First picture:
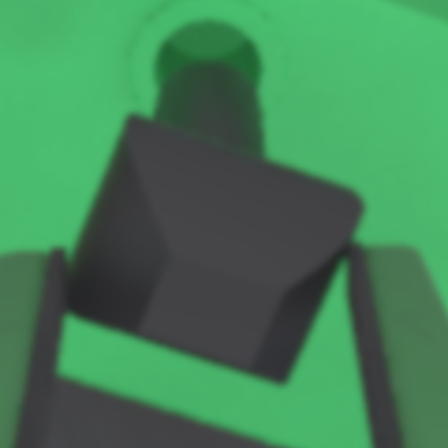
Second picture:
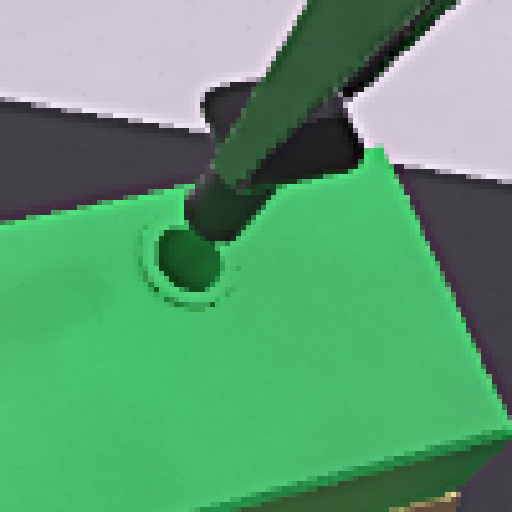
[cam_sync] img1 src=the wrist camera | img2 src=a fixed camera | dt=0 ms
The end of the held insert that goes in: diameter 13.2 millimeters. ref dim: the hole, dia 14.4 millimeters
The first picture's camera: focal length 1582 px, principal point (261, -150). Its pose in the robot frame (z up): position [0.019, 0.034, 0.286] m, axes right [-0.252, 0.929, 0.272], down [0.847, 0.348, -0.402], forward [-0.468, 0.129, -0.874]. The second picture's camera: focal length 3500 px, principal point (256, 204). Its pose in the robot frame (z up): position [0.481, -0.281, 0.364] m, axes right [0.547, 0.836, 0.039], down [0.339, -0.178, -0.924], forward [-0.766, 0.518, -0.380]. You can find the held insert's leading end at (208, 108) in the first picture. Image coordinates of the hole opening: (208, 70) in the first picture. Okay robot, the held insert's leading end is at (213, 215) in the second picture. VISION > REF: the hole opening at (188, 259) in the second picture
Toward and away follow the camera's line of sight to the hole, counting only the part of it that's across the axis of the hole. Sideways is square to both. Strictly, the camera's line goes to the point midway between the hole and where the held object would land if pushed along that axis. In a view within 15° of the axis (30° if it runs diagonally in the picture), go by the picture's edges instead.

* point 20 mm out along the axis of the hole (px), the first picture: (208, 136)
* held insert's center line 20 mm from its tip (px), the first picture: (209, 184)
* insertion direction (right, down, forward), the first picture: [-0.04, -0.26, 0.97]
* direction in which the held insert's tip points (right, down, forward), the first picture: [-0.04, -0.26, 0.97]
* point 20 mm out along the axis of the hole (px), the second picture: (227, 211)
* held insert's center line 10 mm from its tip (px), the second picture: (233, 190)
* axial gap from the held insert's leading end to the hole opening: 16 mm
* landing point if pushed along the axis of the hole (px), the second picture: (182, 252)
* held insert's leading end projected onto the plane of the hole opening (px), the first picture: (207, 58)
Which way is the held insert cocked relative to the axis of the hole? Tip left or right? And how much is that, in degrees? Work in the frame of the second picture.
0.0°
